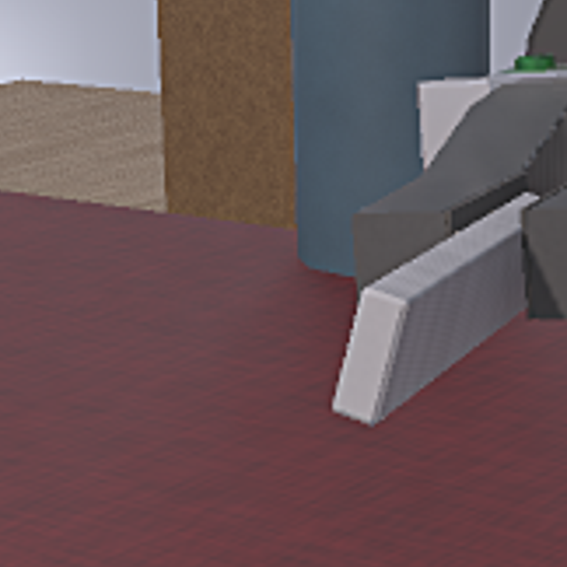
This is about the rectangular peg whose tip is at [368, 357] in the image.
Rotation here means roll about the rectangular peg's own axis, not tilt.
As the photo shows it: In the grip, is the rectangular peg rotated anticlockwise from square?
no
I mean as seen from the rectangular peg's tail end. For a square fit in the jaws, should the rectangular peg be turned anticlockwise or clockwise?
clockwise
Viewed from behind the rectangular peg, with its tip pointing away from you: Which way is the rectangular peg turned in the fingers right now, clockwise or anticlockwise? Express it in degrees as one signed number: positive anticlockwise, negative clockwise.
19
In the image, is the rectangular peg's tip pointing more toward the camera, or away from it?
toward
